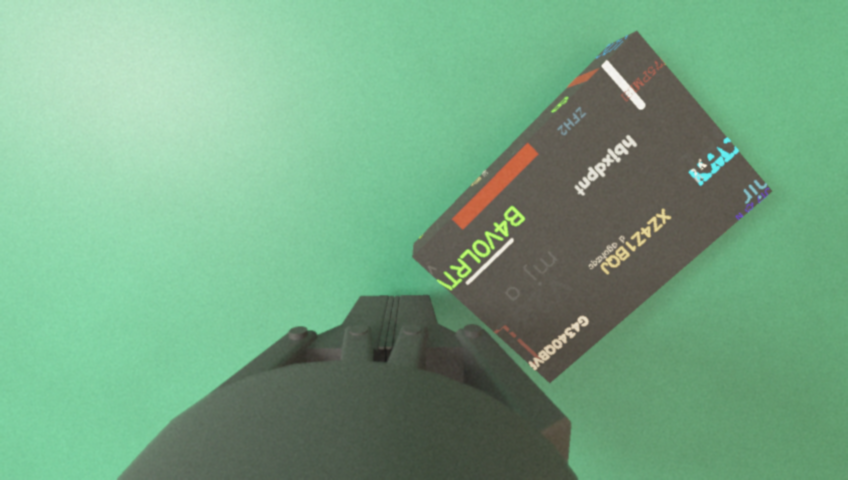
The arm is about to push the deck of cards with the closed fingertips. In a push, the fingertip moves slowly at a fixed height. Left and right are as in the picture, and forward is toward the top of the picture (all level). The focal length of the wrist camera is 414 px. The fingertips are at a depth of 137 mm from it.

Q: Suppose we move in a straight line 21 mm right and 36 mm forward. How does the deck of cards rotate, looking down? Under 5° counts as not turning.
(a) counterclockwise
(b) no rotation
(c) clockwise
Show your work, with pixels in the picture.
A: The push goes from (395, 324) to (461, 218).
In the picture, it goes mostly up.
The center of mass is at (578, 219).
The push's line passes left of the center of mass.
Pushing up, left of the center of mass, turns it clockwise.
Answer: c

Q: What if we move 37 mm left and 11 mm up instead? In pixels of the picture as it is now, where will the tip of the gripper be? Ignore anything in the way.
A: (269, 341)

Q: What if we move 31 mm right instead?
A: (490, 324)

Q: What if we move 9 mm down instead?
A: (397, 314)

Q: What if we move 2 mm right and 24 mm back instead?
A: (401, 388)
